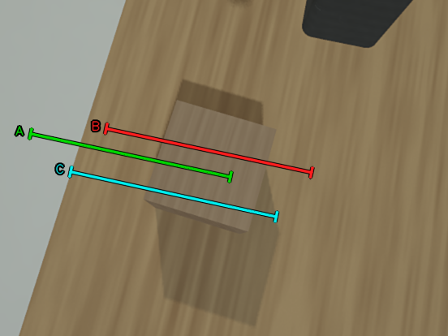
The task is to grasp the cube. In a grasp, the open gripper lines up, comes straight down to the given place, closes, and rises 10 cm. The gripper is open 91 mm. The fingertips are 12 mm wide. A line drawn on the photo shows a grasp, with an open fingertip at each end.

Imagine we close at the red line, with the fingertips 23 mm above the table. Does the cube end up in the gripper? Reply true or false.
true
